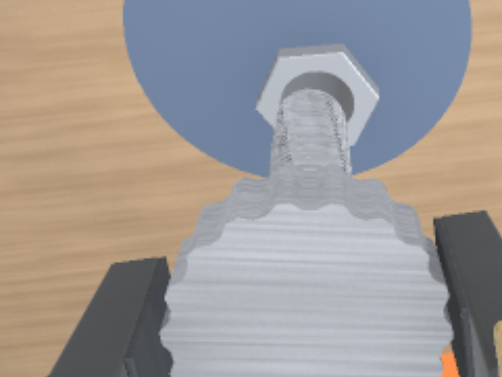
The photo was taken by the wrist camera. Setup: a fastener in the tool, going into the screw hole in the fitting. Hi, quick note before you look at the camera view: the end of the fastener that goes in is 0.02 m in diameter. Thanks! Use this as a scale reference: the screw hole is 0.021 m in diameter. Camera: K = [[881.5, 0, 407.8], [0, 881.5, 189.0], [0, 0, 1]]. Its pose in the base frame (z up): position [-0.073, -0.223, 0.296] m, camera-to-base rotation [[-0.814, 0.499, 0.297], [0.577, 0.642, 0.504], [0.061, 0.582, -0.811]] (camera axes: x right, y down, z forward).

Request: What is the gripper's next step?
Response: Tilt the fastener's back end 13° farther from the camera, pivoting on its tip. Move the fastener 2 mm right and 3 mm closer to the camera. Then guide it straight in.

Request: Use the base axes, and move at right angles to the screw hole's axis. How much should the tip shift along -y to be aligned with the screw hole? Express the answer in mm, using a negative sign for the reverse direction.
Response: 1

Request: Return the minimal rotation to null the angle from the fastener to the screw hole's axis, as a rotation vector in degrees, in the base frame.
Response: [-9, 9, 0]

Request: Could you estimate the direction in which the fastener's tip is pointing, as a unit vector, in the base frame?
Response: [0.16, 0.16, -0.97]

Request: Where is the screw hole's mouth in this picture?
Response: (317, 104)

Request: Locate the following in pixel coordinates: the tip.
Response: (310, 121)

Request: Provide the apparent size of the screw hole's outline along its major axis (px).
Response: 74 px

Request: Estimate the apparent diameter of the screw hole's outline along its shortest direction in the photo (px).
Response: 64 px

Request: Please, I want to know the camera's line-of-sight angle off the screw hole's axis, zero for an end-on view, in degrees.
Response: 30°

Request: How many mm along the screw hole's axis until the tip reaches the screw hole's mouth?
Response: 6 mm

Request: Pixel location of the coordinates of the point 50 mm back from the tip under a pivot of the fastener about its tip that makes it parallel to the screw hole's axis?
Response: (304, 232)

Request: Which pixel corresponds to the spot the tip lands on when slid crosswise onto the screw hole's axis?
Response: (317, 114)

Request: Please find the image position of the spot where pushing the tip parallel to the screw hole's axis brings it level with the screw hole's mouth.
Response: (311, 111)
